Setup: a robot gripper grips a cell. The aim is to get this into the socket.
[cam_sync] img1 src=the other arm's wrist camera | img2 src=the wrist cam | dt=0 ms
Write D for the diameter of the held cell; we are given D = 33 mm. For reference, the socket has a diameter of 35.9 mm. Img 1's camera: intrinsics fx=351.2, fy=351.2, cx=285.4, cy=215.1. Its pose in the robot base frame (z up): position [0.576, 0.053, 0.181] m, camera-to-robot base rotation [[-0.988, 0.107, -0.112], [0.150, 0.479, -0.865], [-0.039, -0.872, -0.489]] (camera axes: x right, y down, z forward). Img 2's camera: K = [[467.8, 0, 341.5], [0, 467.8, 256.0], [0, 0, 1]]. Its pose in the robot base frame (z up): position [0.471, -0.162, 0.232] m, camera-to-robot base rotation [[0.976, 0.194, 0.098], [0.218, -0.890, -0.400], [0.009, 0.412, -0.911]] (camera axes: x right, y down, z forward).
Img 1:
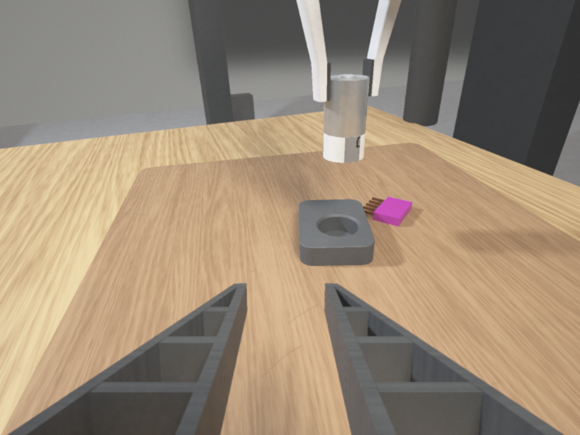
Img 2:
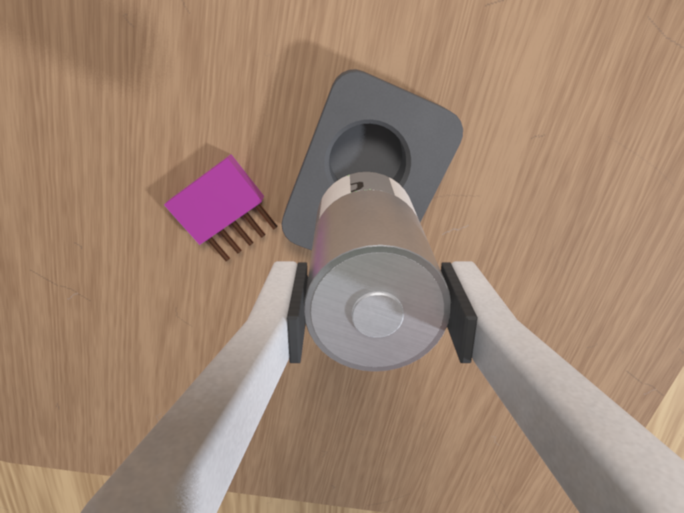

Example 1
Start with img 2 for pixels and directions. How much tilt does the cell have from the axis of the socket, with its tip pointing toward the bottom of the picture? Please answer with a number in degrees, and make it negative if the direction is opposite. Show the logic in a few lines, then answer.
Tip at (365, 219)
50 mm back along its center line: (374, 289)
If it were straight, that would be at (376, 288)
The difference has a component of 1.2 px toward the bottom of the picture
At about 3.61 px/mm, that's 1.2 / 3.61 = 0.3 mm
Its back end leans asin(0.3 / 50) = 0° that way
Answer: 0
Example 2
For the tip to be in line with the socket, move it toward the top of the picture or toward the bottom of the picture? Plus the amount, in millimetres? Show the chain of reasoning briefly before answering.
Tip at (365, 219), socket at (367, 164)
Gap along the axis ≈ 61.9 mm
Pushed straight in, it lands at (357, 173)
Its miss has a component of 9.5 px toward the bottom of the picture
Scale that way ≈ 2.15 px/mm
Offset = 9.5 / 2.15 = 4.4 mm
Answer: up, 4.4 mm
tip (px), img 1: (343, 156)
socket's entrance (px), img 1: (338, 224)
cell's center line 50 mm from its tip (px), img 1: (346, 92)
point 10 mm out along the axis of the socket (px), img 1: (338, 214)
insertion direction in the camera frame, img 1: [0.04, 0.87, 0.49]
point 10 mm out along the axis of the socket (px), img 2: (369, 169)
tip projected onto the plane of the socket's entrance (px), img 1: (340, 221)
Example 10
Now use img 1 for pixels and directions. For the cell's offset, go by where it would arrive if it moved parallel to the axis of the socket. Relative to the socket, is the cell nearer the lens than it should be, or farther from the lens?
Farther
